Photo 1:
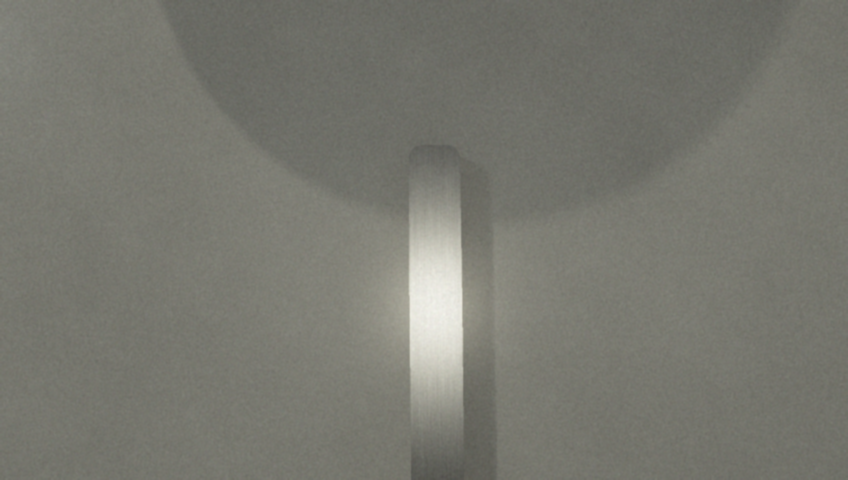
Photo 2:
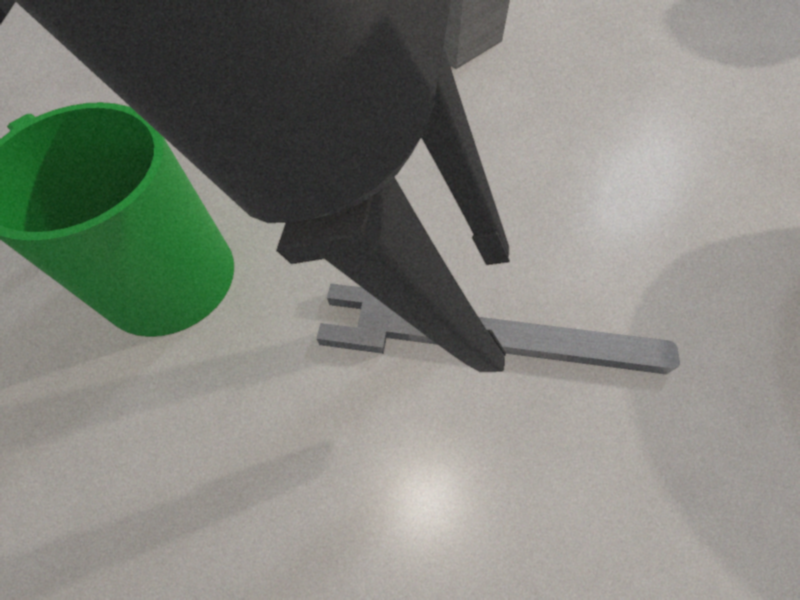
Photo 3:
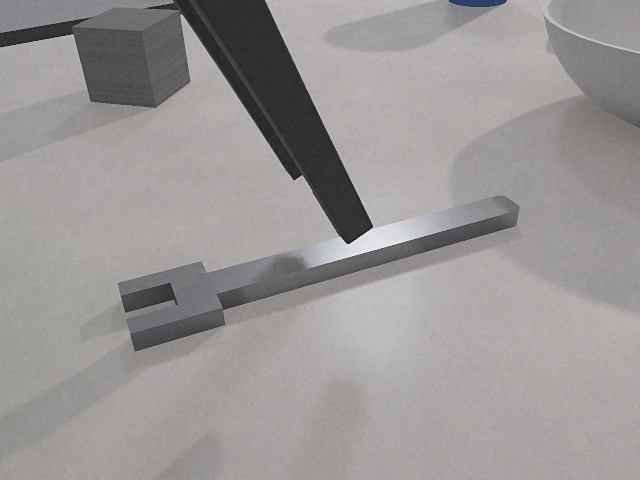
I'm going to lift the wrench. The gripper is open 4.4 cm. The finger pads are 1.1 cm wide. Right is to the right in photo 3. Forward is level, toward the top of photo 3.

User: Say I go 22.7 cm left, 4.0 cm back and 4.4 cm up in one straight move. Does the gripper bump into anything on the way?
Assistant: Yes
